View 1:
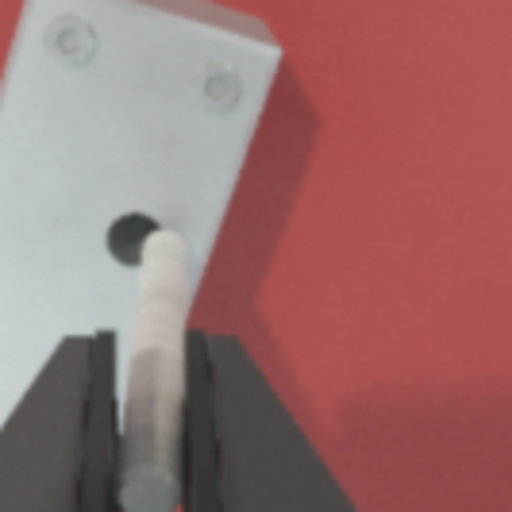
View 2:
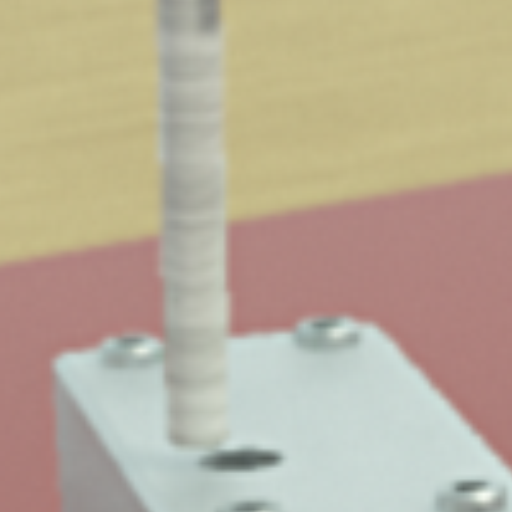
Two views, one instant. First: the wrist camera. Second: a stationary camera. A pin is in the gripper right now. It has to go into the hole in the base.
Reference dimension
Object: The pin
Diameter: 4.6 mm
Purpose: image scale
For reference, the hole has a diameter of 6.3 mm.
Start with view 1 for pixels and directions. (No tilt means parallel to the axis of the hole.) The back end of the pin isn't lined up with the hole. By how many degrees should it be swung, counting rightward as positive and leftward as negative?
+2°
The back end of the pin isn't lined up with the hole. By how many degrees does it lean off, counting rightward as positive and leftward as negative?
-2°
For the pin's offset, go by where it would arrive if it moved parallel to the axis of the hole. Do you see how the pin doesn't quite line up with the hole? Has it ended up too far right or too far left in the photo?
It's ended up too far right.
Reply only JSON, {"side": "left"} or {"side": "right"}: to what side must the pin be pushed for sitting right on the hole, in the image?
{"side": "left"}
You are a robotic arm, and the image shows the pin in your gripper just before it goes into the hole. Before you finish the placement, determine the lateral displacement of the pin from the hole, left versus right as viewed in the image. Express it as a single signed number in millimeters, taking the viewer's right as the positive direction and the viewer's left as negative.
+3.2 mm
